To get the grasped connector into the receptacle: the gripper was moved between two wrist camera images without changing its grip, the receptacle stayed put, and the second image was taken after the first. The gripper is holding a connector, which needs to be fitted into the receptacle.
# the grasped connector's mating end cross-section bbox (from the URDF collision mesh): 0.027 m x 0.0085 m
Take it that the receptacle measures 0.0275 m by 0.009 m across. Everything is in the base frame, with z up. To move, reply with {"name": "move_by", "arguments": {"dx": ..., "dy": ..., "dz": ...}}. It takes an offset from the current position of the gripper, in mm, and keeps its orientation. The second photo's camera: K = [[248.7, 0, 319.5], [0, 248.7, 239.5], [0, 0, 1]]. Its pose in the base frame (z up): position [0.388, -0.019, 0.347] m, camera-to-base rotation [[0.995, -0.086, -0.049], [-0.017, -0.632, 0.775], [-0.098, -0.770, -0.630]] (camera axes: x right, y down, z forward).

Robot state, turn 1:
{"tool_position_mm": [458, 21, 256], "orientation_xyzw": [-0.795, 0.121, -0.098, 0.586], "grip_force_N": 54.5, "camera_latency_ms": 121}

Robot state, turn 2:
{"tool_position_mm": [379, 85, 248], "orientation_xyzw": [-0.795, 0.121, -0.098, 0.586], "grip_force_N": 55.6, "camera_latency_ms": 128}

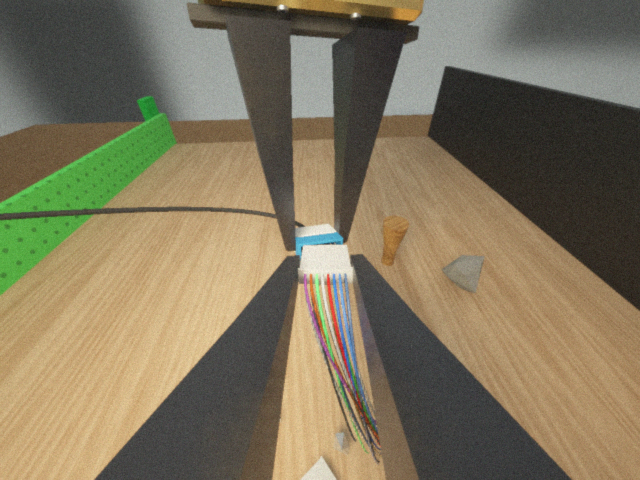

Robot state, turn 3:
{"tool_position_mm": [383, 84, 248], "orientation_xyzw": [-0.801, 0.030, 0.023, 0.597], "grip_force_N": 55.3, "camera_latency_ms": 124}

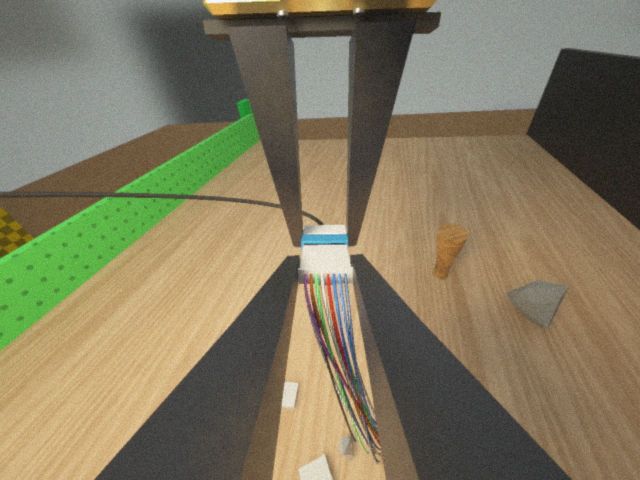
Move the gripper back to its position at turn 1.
{"name": "move_by", "arguments": {"dx": 75, "dy": -63, "dz": 8}}
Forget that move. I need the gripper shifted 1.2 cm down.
{"name": "move_by", "arguments": {"dx": 0, "dy": 0, "dz": -12}}
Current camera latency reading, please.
124 ms
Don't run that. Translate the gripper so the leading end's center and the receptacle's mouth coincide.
{"name": "move_by", "arguments": {"dx": 0, "dy": 6, "dz": -5}}
